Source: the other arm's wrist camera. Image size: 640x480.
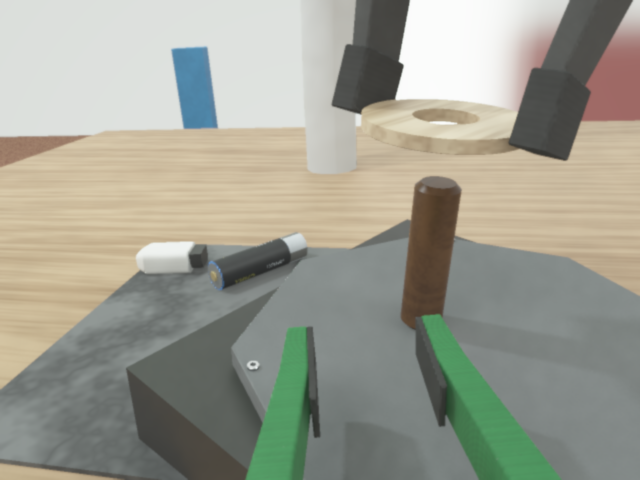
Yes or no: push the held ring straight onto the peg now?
Yes. It's lined up and straight, so slide it straight on.
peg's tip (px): (438, 181)
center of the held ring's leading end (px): (444, 130)
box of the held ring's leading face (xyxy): [360, 110, 531, 155]
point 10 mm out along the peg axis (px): (442, 153)
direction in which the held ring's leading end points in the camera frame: [-0.02, 0.89, 0.46]
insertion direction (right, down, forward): [-0.02, 0.89, 0.46]
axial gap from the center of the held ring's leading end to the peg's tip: 18.2 mm
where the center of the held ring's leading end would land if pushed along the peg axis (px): (437, 182)
